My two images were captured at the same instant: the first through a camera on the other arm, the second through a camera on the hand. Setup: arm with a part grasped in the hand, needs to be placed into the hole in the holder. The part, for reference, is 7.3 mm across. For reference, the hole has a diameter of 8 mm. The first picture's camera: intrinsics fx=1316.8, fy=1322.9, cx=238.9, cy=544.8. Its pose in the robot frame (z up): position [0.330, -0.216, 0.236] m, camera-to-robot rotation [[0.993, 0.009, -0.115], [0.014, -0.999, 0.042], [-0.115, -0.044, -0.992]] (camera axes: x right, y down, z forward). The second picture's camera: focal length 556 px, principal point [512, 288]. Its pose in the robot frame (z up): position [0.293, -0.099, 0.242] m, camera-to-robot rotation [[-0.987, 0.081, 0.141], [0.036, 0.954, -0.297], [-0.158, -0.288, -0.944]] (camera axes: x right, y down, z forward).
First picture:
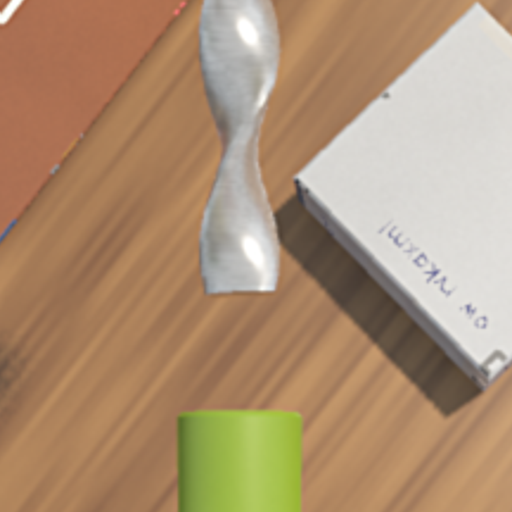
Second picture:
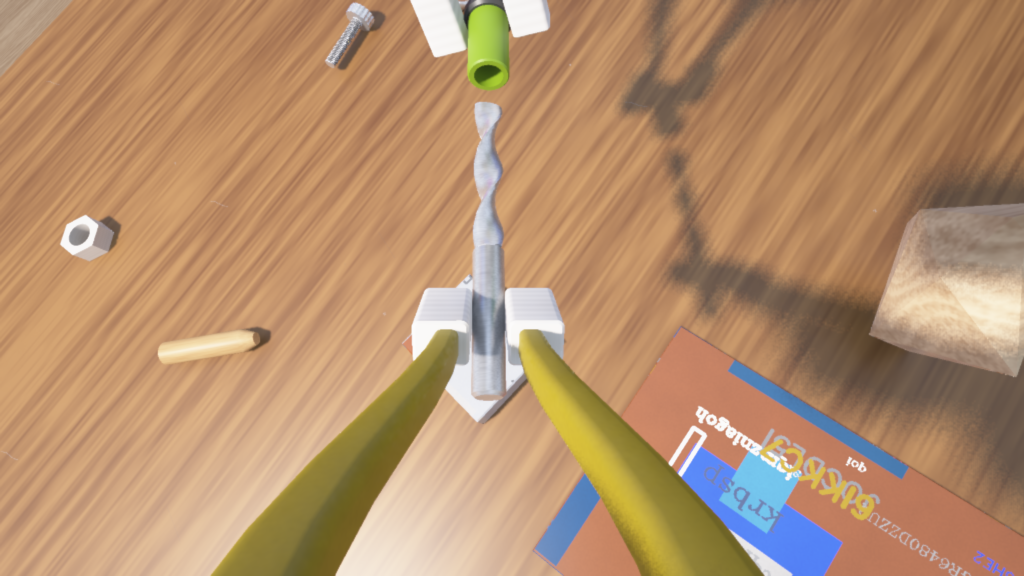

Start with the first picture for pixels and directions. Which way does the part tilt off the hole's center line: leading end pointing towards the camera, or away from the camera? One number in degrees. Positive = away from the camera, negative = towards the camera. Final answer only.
0
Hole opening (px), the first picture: [239, 412]
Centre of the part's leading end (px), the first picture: [239, 293]
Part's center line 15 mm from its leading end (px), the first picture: [239, 123]
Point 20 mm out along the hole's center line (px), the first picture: [239, 188]
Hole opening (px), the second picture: [488, 76]
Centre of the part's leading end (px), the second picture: [488, 107]
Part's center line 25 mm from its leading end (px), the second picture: [488, 186]
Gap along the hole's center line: 11 mm
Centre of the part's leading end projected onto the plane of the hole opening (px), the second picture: [488, 76]
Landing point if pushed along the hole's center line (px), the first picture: [239, 412]
